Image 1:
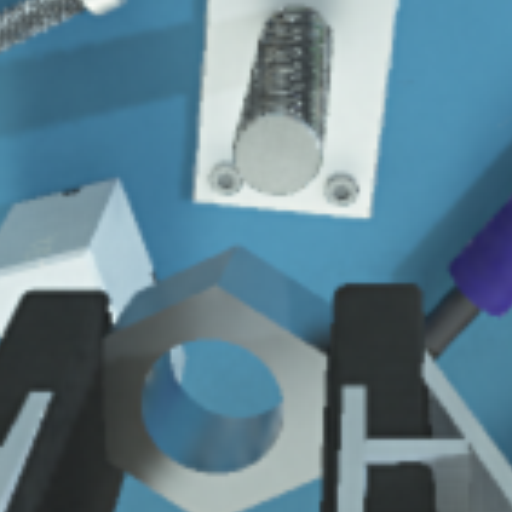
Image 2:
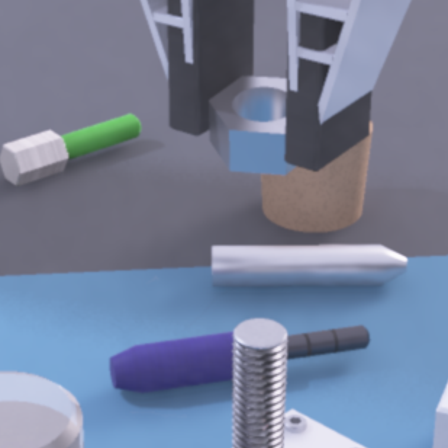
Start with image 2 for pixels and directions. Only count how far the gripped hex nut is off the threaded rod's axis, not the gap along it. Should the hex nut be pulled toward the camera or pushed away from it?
pushed
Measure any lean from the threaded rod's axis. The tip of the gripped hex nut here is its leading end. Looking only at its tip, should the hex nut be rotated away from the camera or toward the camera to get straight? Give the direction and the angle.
Toward the camera, 10°
